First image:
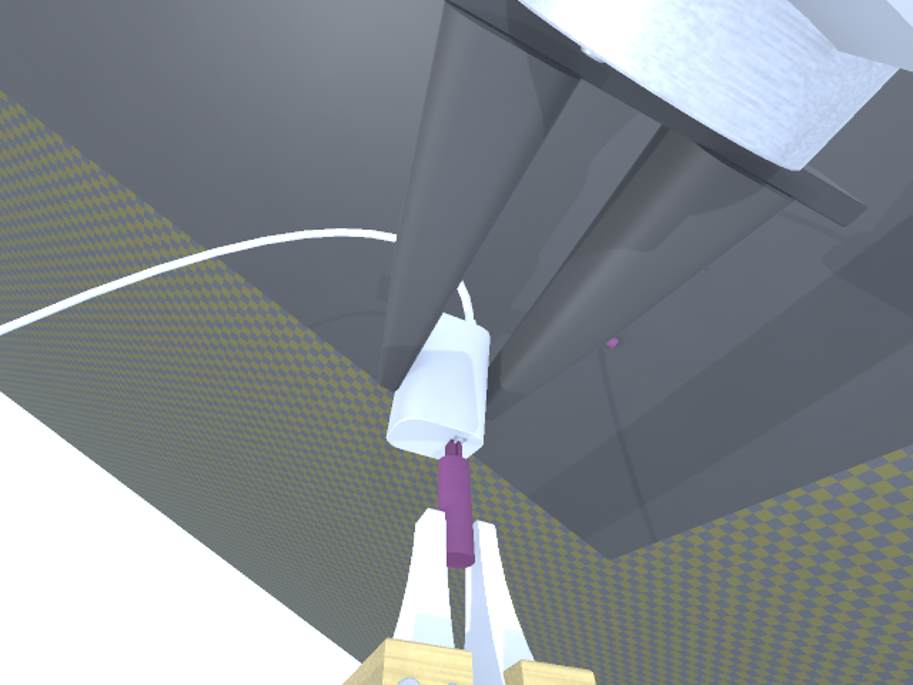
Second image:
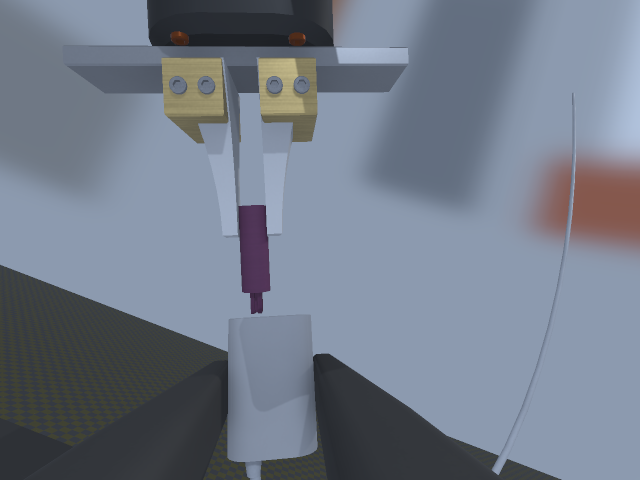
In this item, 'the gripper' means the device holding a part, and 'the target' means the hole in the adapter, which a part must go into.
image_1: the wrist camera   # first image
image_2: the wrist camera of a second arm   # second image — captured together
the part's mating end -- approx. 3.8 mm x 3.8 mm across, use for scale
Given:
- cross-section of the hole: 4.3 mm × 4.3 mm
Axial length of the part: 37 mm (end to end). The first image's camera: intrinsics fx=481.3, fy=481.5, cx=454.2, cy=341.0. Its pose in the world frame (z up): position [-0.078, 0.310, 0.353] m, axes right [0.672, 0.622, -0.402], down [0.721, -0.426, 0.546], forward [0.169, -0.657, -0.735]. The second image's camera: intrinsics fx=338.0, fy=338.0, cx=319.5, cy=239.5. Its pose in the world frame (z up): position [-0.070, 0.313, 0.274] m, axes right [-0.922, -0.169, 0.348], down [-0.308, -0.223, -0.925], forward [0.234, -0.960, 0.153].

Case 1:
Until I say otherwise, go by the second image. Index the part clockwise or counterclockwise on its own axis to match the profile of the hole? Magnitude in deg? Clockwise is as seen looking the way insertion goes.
Unclear from this view: somewhere between 36.0° clockwise and 6.0° counterclockwise. I'd look again from closer, or from another side.
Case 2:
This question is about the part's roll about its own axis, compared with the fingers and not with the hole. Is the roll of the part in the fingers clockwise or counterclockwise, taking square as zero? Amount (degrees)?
Hard to tell from this view: probably between 21.0° clockwise and 21.0° counterclockwise. I'd look again from closer, or from another side.
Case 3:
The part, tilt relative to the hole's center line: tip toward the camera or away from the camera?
away
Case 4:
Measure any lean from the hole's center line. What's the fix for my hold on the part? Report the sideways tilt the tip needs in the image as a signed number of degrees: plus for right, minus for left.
-1.7°
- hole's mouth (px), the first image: [459, 440]
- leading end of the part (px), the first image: [453, 443]
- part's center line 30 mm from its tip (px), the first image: [455, 534]
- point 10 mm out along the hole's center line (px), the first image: [456, 470]
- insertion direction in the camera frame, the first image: [0.09, -0.79, 0.60]
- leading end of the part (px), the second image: [257, 312]
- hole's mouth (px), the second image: [252, 317]
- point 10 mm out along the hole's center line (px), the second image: [251, 288]
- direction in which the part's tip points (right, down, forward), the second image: [0.04, 1.00, 0.04]
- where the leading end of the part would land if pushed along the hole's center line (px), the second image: [257, 317]
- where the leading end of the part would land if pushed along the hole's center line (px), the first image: [453, 438]
